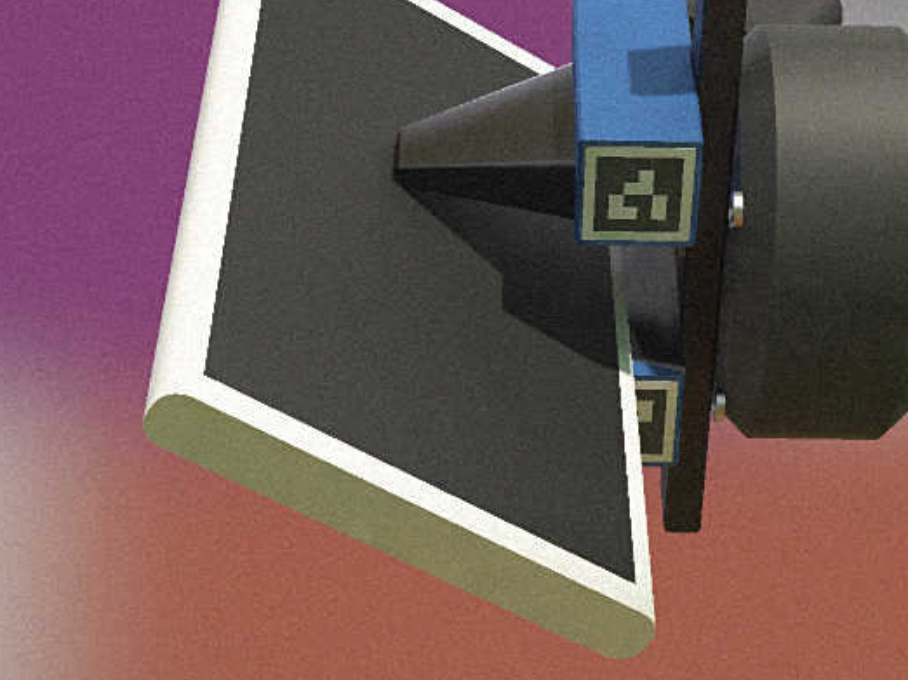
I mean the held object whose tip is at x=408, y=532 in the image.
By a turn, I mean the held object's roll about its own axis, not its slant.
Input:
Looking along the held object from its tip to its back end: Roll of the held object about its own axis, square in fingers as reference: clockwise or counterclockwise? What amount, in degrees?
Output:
Clockwise, 32 degrees
